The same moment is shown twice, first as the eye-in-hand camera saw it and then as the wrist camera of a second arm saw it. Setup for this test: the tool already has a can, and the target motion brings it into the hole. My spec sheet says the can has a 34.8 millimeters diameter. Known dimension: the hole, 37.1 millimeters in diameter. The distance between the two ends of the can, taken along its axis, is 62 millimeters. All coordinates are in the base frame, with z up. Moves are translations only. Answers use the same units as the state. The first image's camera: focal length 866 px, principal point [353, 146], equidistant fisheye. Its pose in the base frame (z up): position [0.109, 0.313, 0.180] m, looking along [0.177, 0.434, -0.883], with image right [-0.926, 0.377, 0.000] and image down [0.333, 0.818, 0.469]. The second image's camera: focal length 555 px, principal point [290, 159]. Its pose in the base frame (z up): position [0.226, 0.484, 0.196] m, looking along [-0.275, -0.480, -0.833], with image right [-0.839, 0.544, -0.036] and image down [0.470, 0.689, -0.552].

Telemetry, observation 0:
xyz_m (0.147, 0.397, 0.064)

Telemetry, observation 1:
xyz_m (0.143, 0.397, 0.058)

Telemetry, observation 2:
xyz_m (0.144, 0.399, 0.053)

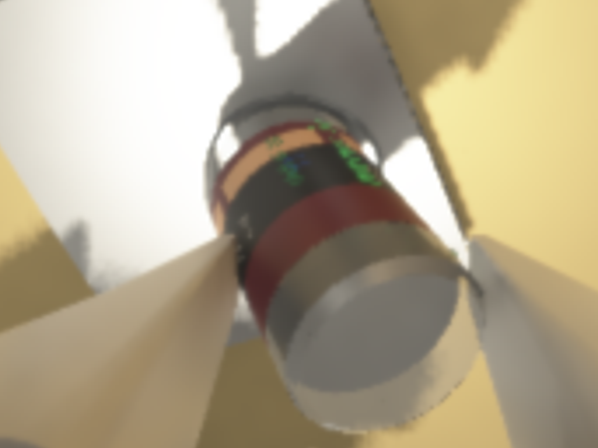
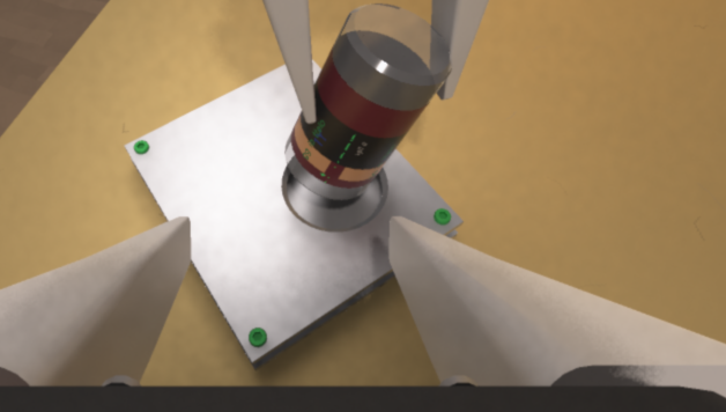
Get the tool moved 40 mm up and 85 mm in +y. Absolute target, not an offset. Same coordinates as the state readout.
(0.144, 0.484, 0.093)
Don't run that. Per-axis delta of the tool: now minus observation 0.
(-0.003, 0.002, -0.011)
